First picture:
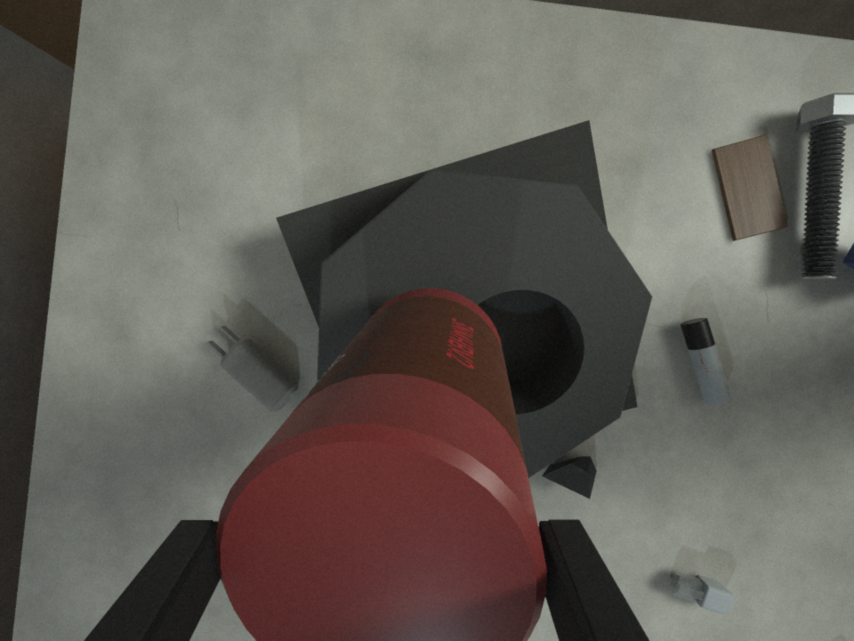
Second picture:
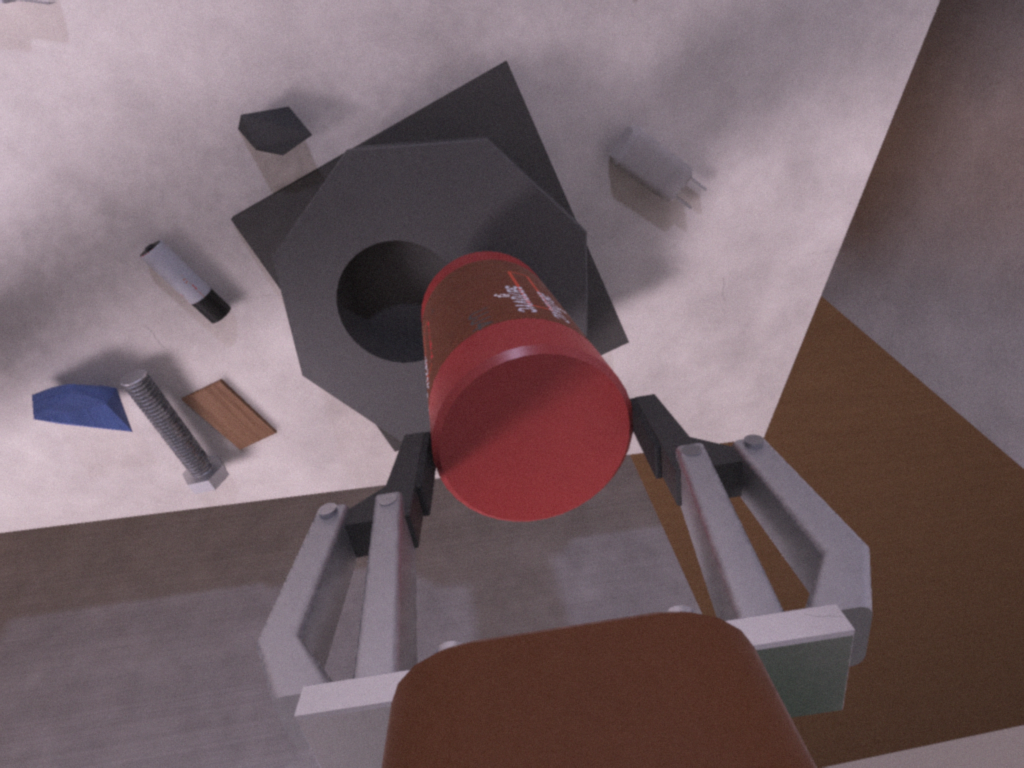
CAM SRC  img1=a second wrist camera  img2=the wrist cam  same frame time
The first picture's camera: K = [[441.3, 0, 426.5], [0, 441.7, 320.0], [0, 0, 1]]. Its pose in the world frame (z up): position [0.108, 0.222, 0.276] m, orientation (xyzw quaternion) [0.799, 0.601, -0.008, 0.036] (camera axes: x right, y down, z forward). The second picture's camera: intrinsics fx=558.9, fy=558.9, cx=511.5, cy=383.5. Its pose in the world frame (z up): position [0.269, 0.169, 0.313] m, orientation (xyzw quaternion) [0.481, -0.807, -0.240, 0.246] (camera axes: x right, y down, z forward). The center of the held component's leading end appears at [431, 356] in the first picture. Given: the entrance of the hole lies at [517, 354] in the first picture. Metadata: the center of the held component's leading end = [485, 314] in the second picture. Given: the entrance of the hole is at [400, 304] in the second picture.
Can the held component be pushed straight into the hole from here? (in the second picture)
No. Swing the held component's tail end 7 deg left, pivoting on its leading end. Move the held component 41.0 mm left and 10.5 mm to the far side. Then slide it straight in.

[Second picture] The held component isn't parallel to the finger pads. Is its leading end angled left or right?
left
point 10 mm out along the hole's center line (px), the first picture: [522, 363]
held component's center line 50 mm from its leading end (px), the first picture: [417, 409]
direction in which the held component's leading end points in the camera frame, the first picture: [0.10, -0.27, 0.96]
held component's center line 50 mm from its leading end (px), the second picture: [501, 354]
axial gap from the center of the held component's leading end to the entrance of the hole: 18.1 mm
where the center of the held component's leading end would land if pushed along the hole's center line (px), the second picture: [485, 302]
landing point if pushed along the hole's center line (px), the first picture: [430, 341]

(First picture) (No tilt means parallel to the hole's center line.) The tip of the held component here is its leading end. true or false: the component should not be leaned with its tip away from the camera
true

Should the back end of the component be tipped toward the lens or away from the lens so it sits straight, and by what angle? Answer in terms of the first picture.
Away from the lens, 4°

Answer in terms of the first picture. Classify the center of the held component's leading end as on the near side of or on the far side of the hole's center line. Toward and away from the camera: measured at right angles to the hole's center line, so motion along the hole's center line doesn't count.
near side

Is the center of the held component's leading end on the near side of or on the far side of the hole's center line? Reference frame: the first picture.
near side
